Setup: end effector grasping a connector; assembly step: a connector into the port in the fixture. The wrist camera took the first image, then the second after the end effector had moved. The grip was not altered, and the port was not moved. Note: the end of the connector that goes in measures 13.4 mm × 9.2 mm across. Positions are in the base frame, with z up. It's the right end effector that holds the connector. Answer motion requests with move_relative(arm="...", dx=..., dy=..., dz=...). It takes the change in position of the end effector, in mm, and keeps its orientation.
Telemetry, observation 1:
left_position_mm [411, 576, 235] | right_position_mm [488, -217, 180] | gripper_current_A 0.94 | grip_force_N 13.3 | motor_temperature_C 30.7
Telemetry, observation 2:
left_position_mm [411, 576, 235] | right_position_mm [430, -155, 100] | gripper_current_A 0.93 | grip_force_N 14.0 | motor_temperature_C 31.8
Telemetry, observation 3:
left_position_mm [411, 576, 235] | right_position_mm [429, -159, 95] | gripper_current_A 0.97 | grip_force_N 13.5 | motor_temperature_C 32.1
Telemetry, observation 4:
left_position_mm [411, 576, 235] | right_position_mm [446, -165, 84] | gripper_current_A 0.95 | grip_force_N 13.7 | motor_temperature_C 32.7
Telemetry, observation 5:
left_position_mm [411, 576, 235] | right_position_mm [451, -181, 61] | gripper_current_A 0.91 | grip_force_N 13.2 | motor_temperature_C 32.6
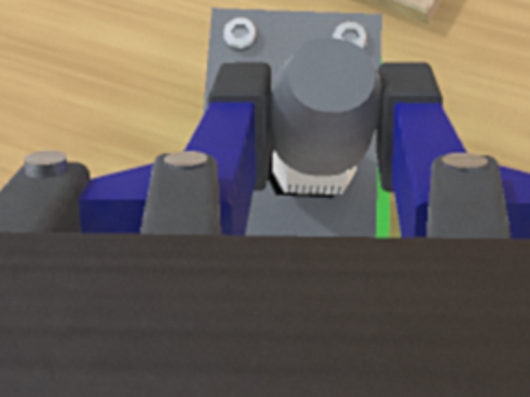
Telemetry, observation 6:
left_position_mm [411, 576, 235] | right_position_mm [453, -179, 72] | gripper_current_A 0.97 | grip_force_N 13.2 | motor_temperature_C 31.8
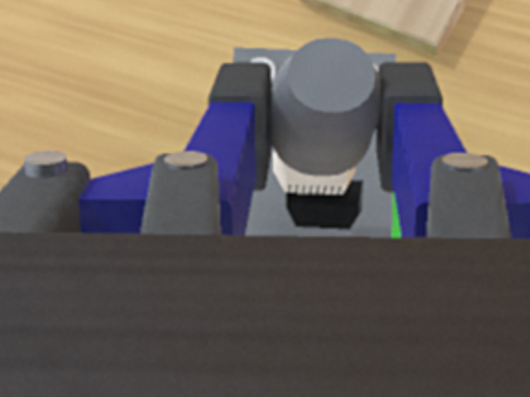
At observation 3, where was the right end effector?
[429, -159, 95]
